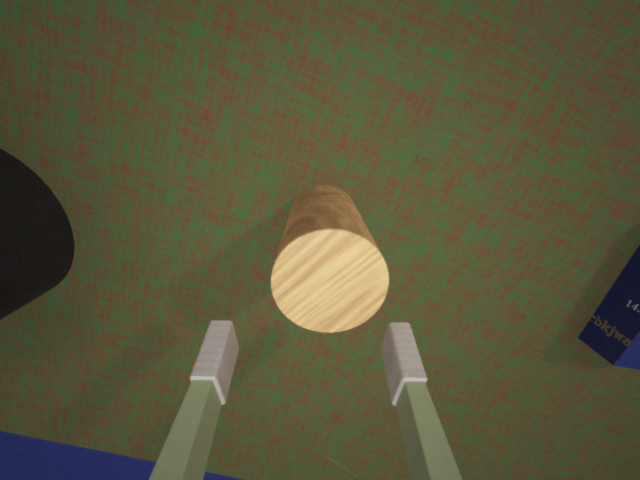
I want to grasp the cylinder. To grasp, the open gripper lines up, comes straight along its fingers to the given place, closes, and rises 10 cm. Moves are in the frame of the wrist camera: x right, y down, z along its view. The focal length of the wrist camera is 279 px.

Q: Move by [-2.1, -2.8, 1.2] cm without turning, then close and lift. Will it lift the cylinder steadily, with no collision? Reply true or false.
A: false

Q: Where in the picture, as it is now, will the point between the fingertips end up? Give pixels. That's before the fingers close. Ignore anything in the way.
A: [258, 253]

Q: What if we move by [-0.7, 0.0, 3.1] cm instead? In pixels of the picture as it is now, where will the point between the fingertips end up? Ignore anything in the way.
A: [298, 312]

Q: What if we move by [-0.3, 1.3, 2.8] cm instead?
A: [305, 342]

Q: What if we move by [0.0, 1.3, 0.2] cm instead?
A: [310, 370]

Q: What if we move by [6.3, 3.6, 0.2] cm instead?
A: [486, 433]

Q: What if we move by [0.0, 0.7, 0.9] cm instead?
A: [311, 345]
